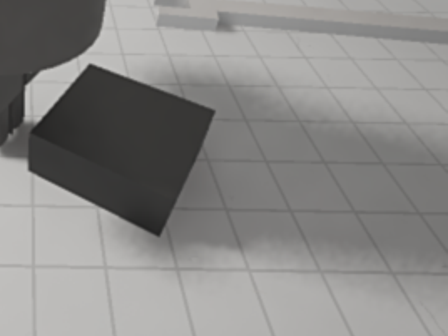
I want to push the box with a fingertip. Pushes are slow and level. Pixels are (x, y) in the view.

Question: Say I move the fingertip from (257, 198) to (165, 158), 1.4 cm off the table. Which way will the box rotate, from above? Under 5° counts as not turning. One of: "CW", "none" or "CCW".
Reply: none
